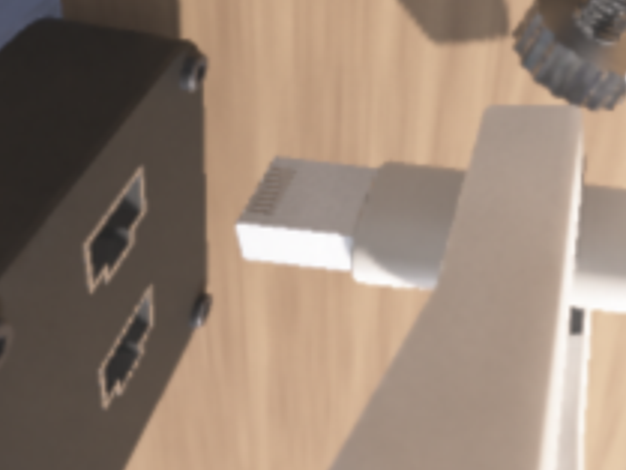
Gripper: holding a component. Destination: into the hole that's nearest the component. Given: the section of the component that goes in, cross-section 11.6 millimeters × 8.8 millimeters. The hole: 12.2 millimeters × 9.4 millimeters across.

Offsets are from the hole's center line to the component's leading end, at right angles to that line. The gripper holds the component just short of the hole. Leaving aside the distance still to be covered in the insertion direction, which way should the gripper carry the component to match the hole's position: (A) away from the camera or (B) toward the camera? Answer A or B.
B
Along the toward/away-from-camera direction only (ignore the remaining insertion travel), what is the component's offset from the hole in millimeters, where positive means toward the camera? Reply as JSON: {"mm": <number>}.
{"mm": -1.7}
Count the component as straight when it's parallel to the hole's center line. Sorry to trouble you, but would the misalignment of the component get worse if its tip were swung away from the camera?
Yes
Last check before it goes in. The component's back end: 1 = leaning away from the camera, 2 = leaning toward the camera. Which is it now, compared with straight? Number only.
2
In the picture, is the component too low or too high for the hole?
It's too high in the picture.
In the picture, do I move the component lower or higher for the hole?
Move it lower in the picture.
